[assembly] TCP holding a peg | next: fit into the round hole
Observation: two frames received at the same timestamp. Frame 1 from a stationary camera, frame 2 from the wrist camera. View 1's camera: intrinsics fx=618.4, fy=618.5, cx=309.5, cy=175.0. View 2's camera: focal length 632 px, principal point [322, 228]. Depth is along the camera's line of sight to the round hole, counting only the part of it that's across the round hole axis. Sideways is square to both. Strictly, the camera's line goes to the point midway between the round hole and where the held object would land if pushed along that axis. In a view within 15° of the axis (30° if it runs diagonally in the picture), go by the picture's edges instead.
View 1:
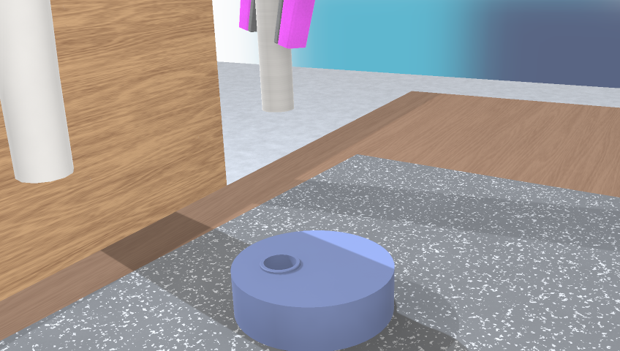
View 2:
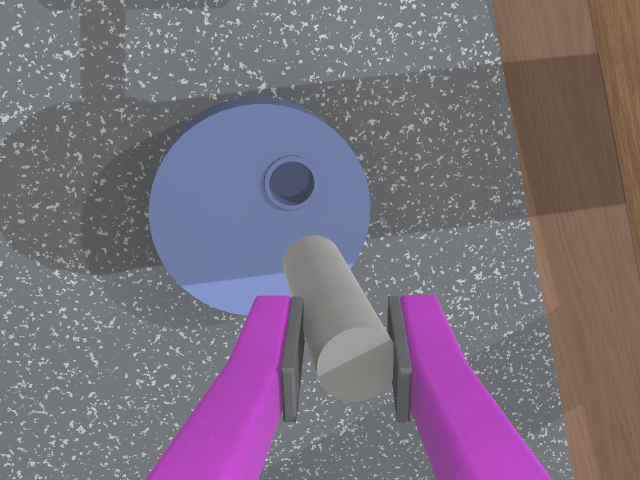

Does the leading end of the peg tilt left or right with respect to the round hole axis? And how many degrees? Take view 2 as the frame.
1° left
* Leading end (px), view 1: [278, 108]
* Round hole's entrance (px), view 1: [280, 262]
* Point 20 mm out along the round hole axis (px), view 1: [278, 228]
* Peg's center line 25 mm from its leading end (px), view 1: [275, 57]
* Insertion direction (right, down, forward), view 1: [0.03, 0.94, 0.33]
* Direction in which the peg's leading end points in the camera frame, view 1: [0.04, 0.95, 0.32]
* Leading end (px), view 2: [312, 263]
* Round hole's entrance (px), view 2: [291, 183]
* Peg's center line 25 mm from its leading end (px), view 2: [329, 302]
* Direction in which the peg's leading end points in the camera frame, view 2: [-0.18, -0.31, 0.93]
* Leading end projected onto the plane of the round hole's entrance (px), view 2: [279, 184]
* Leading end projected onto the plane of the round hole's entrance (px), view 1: [285, 264]

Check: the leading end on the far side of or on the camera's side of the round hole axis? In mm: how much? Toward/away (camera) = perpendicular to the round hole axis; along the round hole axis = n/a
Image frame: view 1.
4 mm to the camera's side

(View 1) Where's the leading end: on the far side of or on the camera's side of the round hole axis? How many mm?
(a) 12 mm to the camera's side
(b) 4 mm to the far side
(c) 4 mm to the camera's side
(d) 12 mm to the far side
c
